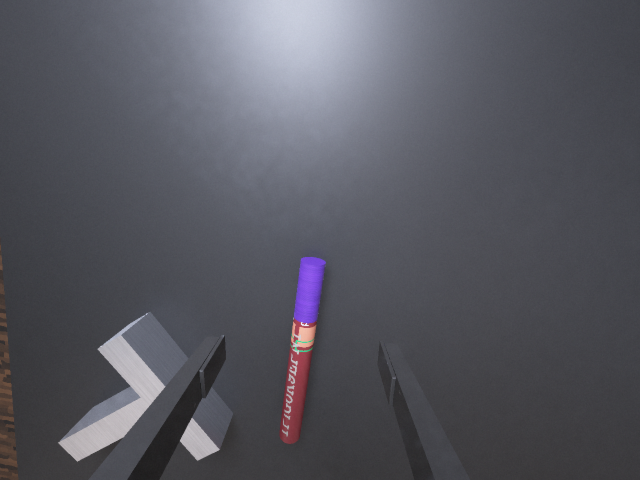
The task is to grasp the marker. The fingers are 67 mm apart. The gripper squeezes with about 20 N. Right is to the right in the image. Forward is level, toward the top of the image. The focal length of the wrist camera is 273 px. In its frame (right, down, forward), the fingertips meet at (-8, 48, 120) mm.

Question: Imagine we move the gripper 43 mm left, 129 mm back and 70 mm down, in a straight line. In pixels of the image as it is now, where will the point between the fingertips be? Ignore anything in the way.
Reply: (258, 435)

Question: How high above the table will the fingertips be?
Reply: 1 mm

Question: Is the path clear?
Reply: No.

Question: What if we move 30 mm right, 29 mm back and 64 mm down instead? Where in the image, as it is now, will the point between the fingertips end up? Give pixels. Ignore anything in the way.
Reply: (352, 327)

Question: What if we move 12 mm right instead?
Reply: (329, 350)

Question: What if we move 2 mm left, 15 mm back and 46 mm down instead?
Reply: (305, 323)

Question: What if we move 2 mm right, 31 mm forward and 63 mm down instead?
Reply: (311, 245)

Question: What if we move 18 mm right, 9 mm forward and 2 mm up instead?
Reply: (343, 333)

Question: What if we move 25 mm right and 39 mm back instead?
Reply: (355, 423)

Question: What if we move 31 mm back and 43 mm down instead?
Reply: (308, 349)
